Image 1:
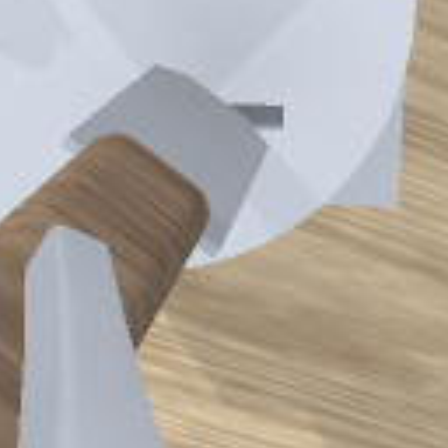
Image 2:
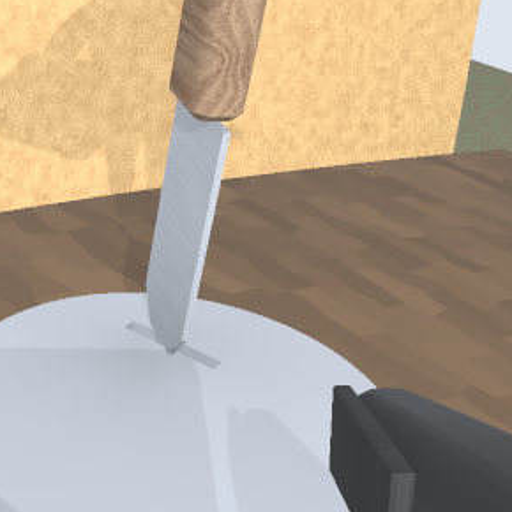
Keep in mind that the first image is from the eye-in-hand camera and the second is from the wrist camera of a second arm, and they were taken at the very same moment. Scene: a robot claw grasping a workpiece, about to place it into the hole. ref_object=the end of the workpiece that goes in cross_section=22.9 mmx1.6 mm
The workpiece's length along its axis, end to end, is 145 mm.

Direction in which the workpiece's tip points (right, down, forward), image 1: [0.33, -0.26, 0.91]
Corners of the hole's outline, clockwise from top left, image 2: (124, 327), (134, 321), (222, 362), (213, 369)
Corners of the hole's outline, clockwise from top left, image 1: (138, 101), (284, 105), (284, 129), (138, 124)
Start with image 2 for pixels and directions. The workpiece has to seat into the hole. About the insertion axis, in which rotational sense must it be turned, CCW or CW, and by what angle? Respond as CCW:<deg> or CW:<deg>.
CCW:34.5
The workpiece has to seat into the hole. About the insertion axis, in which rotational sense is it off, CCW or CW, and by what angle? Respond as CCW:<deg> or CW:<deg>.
CW:34.5
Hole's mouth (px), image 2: (172, 344)
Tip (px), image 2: (160, 338)
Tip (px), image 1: (217, 99)
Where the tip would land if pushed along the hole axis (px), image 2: (159, 347)
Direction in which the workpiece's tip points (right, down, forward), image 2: [-0.15, 0.75, 0.64]
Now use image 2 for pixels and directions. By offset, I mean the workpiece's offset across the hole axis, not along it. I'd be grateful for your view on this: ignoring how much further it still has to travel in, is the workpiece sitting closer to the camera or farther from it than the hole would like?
closer
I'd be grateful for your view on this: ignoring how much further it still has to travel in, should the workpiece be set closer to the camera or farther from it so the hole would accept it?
farther
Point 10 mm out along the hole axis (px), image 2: (179, 307)
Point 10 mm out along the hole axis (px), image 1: (204, 133)
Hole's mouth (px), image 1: (210, 115)
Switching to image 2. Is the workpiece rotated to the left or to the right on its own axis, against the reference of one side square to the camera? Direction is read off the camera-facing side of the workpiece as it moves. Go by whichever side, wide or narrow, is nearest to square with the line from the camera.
Right
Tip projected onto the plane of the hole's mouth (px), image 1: (218, 95)
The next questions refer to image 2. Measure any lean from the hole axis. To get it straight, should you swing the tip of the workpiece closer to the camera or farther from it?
closer
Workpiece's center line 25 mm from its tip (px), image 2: (177, 248)
